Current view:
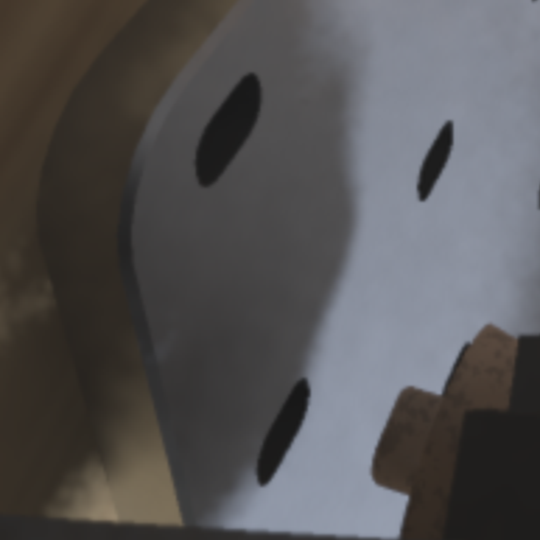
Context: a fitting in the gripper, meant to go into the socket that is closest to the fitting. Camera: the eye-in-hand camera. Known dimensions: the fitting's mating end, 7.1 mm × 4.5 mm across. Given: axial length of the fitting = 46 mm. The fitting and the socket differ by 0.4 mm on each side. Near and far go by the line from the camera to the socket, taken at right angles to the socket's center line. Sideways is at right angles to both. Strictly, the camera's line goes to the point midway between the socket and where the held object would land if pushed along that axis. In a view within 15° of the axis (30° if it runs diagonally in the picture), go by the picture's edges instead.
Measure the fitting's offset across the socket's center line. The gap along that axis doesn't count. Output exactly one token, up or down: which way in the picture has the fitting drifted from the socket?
up

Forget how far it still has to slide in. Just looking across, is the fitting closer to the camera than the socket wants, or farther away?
farther away

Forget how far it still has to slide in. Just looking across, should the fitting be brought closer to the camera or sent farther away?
closer
